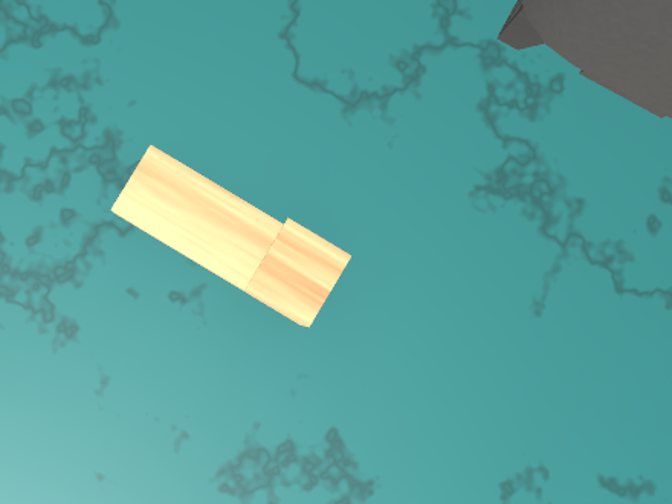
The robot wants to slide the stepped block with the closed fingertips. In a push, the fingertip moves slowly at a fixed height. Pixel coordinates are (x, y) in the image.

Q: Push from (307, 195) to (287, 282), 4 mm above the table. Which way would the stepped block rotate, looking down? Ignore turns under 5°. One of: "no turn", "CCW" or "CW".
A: CW
